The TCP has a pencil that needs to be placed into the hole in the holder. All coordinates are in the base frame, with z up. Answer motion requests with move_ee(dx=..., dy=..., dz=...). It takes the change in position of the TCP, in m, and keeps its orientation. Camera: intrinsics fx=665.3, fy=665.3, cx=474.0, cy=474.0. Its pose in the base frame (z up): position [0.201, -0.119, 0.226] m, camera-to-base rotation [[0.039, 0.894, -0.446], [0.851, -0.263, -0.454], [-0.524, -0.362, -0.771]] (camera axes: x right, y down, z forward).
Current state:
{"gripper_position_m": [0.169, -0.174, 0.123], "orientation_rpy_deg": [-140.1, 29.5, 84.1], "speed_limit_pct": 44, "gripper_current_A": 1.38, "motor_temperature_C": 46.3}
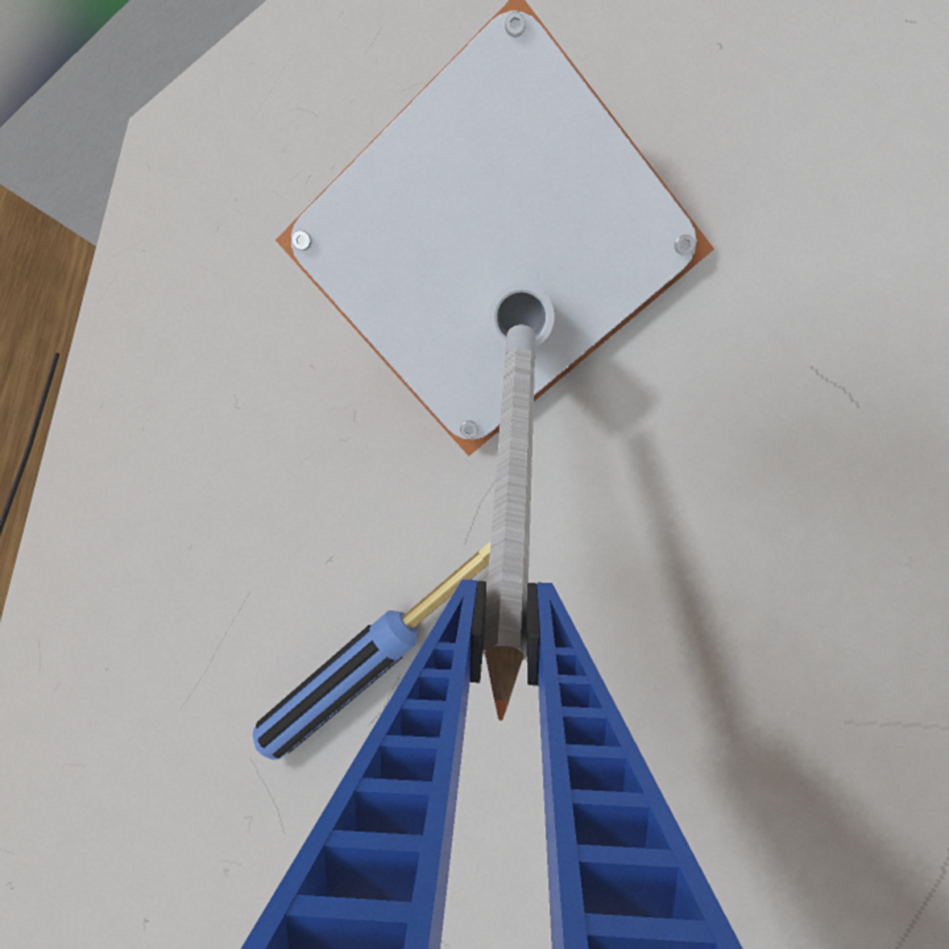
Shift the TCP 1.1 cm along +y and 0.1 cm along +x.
move_ee(dx=0.001, dy=0.011, dz=0.000)
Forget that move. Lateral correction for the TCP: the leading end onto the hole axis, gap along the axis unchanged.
move_ee(dx=-0.003, dy=0.002, dz=0.002)
